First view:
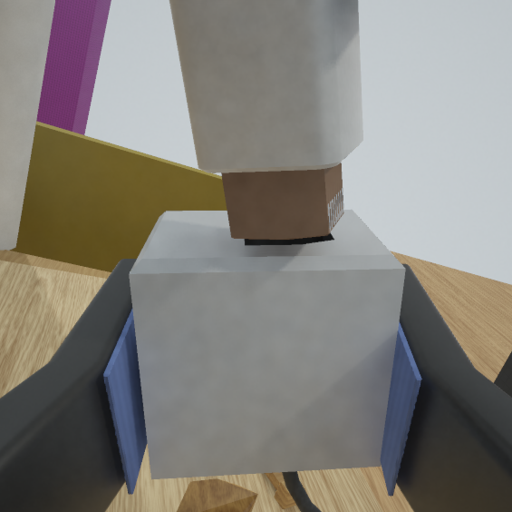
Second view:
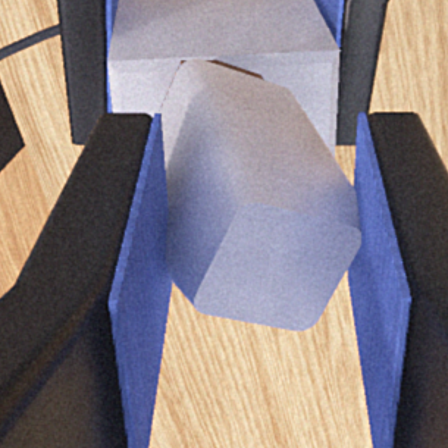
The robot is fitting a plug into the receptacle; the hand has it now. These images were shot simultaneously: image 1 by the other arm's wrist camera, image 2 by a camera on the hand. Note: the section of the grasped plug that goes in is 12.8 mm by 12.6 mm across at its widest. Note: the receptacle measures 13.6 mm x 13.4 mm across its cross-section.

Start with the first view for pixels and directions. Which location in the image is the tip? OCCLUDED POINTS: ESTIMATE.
(292, 224)
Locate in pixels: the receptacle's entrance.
(286, 230)
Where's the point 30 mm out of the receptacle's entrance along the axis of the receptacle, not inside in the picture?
(291, 18)
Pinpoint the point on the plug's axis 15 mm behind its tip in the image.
(280, 112)
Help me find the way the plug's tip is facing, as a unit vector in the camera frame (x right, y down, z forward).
[0.11, 0.92, 0.38]
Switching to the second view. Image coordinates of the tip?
(207, 96)
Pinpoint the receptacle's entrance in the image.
(207, 131)
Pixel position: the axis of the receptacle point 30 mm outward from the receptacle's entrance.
(219, 244)
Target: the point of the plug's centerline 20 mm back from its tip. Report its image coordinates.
(234, 161)
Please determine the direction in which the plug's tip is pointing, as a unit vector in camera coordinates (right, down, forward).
[-0.25, -0.43, 0.87]
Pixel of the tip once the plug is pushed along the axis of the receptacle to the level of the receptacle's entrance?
(206, 86)
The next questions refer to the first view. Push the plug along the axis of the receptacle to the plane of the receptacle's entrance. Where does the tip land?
(291, 248)
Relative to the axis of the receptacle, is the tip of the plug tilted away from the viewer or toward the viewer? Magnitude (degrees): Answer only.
1° away
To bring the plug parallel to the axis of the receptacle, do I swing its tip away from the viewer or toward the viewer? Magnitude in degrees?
1° toward
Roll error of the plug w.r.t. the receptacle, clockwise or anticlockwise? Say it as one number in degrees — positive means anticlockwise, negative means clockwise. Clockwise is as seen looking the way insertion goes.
-25
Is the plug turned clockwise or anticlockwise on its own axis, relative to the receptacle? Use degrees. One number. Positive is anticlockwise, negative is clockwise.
-25
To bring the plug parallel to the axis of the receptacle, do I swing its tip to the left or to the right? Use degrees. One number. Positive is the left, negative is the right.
7
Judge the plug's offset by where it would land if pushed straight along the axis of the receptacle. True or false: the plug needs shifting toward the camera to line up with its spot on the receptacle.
False
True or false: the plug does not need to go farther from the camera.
False
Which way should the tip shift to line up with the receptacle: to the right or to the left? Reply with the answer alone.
Left
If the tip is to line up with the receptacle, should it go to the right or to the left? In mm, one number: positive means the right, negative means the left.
-0.8
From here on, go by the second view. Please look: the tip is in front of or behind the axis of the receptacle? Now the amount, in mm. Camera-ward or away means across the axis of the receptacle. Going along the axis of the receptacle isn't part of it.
8.2 mm in front
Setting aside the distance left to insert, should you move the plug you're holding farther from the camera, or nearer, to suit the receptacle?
Farther
